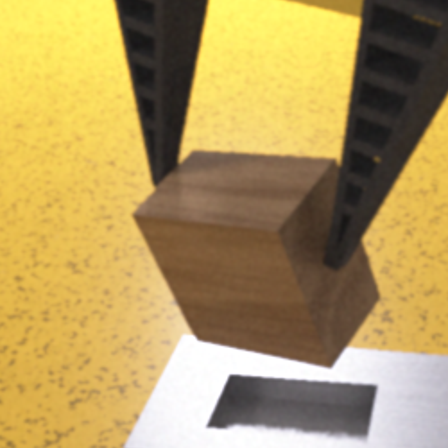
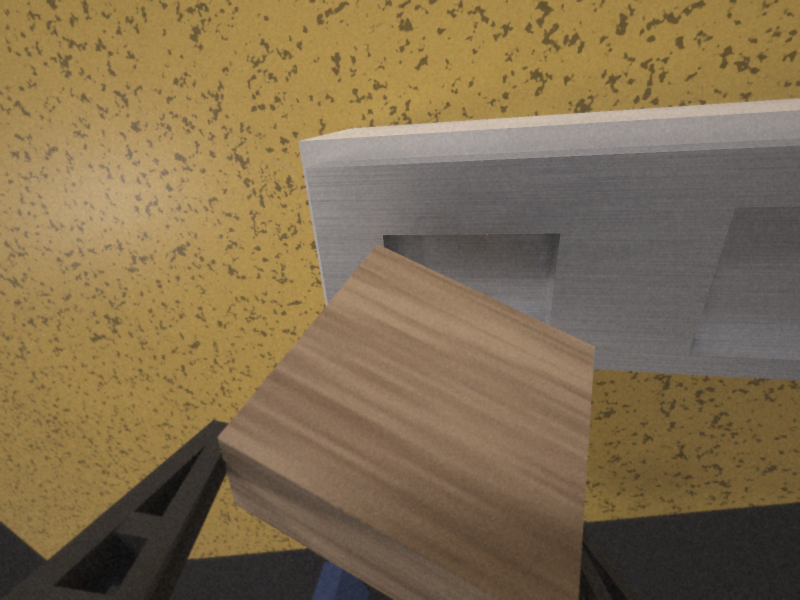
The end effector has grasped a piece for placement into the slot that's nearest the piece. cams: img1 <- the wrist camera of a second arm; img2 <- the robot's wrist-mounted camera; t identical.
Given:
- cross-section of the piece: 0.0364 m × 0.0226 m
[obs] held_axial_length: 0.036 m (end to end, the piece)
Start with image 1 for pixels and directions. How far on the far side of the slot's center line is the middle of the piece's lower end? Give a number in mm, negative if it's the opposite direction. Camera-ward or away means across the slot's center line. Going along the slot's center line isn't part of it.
+0.6
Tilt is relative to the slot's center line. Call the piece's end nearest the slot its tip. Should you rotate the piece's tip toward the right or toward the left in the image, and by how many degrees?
Toward the left, 15.9°
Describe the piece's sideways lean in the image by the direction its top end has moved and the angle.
Left, 15.9°
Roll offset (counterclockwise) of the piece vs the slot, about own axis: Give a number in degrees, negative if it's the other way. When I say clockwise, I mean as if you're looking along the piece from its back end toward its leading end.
-22.3
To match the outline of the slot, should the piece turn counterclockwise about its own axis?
yes
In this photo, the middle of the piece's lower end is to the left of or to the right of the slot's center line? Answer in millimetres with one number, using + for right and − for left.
-0.8
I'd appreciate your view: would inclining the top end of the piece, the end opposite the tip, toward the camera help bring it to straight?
No
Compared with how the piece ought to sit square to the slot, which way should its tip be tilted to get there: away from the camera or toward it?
Toward it
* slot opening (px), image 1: x=293, y=405
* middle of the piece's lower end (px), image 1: x=286, y=320
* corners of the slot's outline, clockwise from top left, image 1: x=228, y=372, x=378, y=384, x=367, y=443, x=203, y=428
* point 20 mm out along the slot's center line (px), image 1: x=291, y=332
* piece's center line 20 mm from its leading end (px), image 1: x=257, y=250
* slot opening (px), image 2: x=466, y=284
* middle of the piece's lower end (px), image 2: x=457, y=336
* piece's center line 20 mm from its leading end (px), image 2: x=416, y=432
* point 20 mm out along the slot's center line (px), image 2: x=463, y=330
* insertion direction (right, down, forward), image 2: [0.19, -0.45, 0.87]
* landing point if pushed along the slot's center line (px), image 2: x=462, y=282
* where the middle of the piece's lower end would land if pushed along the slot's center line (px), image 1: x=290, y=404
